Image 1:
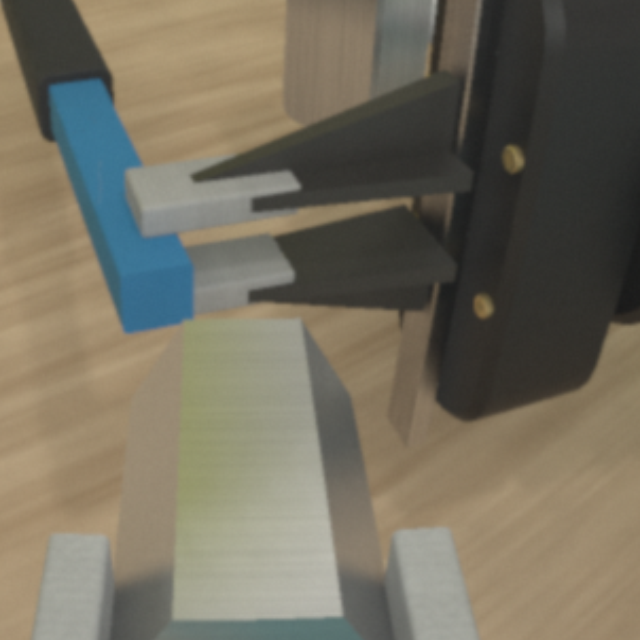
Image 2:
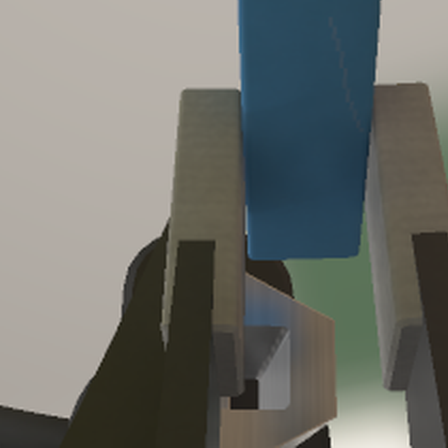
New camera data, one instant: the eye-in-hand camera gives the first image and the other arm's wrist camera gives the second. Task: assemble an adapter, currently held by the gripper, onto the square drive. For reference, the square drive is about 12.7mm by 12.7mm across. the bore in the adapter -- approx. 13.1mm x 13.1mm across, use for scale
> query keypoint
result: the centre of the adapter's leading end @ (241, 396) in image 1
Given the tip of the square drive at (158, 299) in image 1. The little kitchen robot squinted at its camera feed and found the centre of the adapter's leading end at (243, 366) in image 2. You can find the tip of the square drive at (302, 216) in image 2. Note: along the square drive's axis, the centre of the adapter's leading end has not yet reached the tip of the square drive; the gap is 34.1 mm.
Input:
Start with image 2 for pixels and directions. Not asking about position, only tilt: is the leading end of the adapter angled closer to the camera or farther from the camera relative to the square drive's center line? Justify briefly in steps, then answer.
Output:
Leading end at (243, 366)
30 mm back along its center line: (230, 395)
If it were straight, that would be at (248, 443)
The difference has a component of 44.4 px farther from the camera
At about 4.99 px/mm, that's 44.4 / 4.99 = 8.9 mm
Its tail end leans asin(8.9 / 30) = 17° that way, so its leading end points closer to the camera
Answer: closer

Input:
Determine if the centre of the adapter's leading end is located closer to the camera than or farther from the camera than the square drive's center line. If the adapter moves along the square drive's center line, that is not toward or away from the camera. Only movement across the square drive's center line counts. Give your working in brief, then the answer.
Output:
Image 2: leading end at (243, 366), square drive at (302, 216)
Image 1: leading end at (241, 396), square drive at (158, 299)
Let g be the gap along the axis, d the offset away from image 2's camera, and s the offset to the right in image 2
s ≈ -7.8 mm
In image 2 it looks 23.1 mm out along the axis: 0.59 g - 0.8 d - 0.04 s = 23.1
In image 1 it looks 5.2 mm across the axis (right is positive): -0.96 d - 0.29 s = 5.2
Solving: g = 34.5 mm, d = -3.1 mm
Answer: closer
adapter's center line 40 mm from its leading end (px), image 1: (251, 626)
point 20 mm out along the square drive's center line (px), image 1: (191, 376)
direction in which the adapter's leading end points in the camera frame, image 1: [0.00, -0.41, 0.91]
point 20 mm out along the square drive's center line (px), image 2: (299, 300)
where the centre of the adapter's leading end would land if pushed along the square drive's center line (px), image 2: (235, 238)
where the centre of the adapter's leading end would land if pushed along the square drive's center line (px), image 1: (175, 259)

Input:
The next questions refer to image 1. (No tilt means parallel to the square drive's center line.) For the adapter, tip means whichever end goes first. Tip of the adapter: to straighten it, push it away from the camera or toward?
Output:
Toward

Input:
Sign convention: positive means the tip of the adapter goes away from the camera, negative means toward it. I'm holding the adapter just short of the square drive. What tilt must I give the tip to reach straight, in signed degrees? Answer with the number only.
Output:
-11

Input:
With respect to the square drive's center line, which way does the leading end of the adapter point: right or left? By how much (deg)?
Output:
right, 14°

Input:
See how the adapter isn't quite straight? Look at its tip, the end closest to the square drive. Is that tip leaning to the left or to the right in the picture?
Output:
Right
